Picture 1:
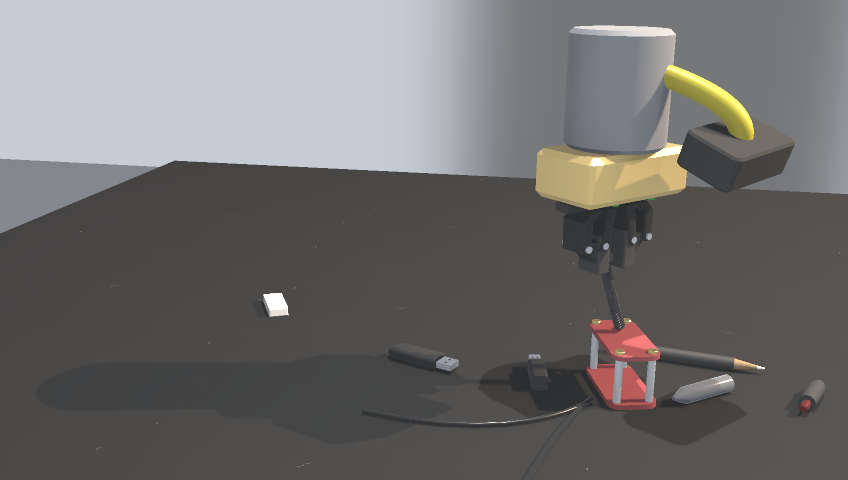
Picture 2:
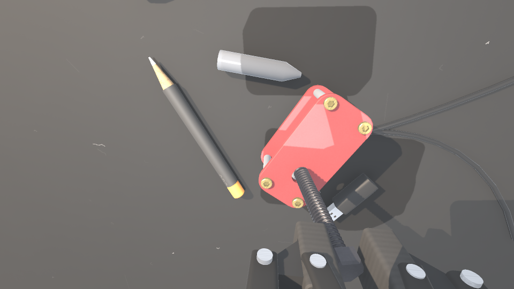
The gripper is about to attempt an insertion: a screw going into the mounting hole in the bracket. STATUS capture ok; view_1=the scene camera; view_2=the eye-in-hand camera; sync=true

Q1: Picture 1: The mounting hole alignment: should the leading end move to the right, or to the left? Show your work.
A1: Leading end at (619, 327), mounting hole at (614, 329)
Gap along the axis ≈ 2.8 mm
Pushed straight in, it lands at (619, 331)
Its miss has a component of 4.8 px to the right
Scale that way ≈ 1.49 px/mm
Offset = 4.8 / 1.49 = 3.2 mm
Answer: left
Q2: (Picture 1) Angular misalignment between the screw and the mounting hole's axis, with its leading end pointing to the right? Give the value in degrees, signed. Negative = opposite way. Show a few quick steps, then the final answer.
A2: Leading end at (619, 327)
30 mm back along its center line: (610, 287)
If it were straight, that would be at (622, 286)
The difference has a component of 12.7 px to the left
At about 1.52 px/mm, that's 12.7 / 1.52 = 8.4 mm
Its rear end leans asin(8.4 / 30) = 16° that way, so its leading end points to the right
Answer: 16
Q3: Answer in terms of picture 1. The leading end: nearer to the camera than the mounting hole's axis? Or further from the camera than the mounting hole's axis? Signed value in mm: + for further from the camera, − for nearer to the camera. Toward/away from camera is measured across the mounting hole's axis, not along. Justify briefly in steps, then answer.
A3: Picture 1: leading end at (619, 327), mounting hole at (614, 329)
Picture 2: leading end at (300, 172), mounting hole at (299, 176)
Let g be the gap along the axis, d the offset away from picture 1's camera, and s the offset to the right in picture 1
s ≈ 3.2 mm
In picture 1 it looks 1.6 mm out along the axis: 0.93 g + 0.36 d = 1.6
In picture 2 it looks 1.3 mm across the axis (right is positive): -0.92 d - 0.38 s = 1.3
Solving: g = 2.8 mm, d = -2.7 mm
Answer: -2.7
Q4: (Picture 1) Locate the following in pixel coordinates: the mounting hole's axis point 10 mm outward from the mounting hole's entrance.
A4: (615, 316)
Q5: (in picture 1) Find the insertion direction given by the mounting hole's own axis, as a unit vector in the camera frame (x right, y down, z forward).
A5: [-0.01, 0.96, 0.28]
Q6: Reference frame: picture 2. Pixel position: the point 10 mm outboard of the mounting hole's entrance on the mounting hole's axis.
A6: (301, 186)
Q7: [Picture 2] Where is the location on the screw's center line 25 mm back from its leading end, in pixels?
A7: (316, 207)
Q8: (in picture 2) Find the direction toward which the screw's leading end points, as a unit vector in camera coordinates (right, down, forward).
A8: [-0.12, -0.52, 0.84]
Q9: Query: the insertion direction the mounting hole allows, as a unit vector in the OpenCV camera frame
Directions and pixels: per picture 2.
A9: [0.07, -0.34, 0.94]
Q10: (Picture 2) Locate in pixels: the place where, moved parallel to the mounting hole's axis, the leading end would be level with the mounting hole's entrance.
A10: (300, 169)
